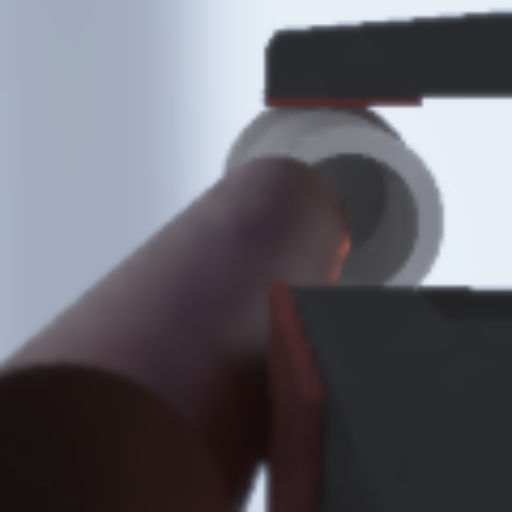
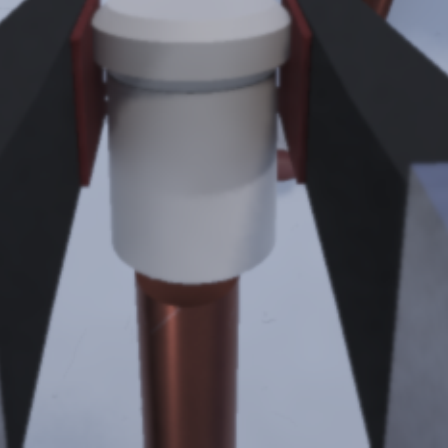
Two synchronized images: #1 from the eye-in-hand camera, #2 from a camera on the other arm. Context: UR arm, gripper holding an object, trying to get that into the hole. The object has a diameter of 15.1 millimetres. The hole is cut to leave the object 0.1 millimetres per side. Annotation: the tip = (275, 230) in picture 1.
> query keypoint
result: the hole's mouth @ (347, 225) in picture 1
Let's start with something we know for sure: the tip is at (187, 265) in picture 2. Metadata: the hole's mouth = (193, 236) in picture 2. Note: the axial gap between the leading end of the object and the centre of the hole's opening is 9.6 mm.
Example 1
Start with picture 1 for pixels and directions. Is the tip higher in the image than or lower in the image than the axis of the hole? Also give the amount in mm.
1 mm higher

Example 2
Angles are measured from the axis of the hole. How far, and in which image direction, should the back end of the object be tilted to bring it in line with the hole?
11° to the right

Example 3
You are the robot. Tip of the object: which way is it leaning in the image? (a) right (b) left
a

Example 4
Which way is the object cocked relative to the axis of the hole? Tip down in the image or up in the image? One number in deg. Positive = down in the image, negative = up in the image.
0

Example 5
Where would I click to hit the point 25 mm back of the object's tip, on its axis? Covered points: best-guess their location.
(243, 275)

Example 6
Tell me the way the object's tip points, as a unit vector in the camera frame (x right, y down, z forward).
[0.19, -0.19, 0.96]

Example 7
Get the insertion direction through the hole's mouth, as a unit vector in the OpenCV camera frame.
[-0.01, -0.20, 0.98]

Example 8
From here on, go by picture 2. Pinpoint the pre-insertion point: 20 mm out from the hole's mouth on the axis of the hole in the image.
(195, 373)

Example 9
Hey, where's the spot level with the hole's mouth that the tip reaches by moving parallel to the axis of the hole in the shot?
(186, 203)

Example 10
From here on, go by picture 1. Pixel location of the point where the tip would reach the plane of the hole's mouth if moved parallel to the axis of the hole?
(267, 216)
